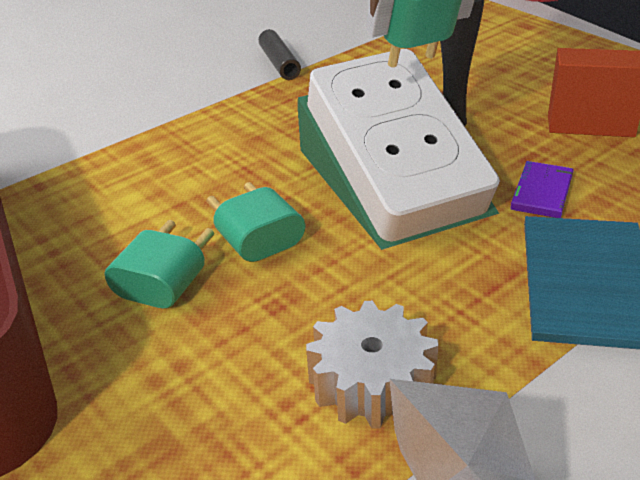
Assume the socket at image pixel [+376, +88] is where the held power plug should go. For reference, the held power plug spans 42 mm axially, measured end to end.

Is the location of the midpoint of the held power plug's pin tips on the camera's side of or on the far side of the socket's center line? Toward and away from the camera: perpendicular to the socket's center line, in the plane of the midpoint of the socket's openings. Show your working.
Leading end at (411, 60), socket at (376, 88)
Gap along the axis ≈ 17.9 mm
Pushed straight in, it lands at (404, 89)
Its miss has a component of 4.6 px away from the camera
Scale that way ≈ 1.5 px/mm
Offset = 4.6 / 1.5 = 3.1 mm
=> Far side
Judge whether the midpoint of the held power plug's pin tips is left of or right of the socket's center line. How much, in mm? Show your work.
Leading end at (411, 60), socket at (376, 88)
Gap along the axis ≈ 17.9 mm
Pushed straight in, it lands at (404, 89)
Its miss has a component of 27.3 px right
Scale that way ≈ 2.16 px/mm
Offset = 27.3 / 2.16 = 12.6 mm
=> 12.6 mm right
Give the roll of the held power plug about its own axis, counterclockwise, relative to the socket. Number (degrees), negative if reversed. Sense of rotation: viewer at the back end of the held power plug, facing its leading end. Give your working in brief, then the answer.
Across its leading end, its midline runs from (388, 66) to (434, 54)
Matched to the socket, that would run from (388, 66) to (434, 54)
So it's rolled about 0°
=> 0
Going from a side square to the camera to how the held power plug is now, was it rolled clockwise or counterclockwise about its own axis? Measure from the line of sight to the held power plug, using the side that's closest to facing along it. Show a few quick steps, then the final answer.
Across its leading end, its midline runs from (388, 66) to (434, 54)
Square to the camera, that would run from (385, 54) to (436, 65)
So it's rolled about 35° counterclockwise
=> Counterclockwise
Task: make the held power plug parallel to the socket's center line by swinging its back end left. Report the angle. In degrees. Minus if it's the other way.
0
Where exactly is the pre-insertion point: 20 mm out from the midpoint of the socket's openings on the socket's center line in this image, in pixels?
(383, 55)
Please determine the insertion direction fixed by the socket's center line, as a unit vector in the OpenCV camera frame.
[-0.08, 0.57, 0.82]
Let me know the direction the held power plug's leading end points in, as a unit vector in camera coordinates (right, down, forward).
[-0.08, 0.57, 0.82]
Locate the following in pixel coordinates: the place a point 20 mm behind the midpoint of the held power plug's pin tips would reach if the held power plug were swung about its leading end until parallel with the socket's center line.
(419, 24)
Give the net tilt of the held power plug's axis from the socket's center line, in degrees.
1
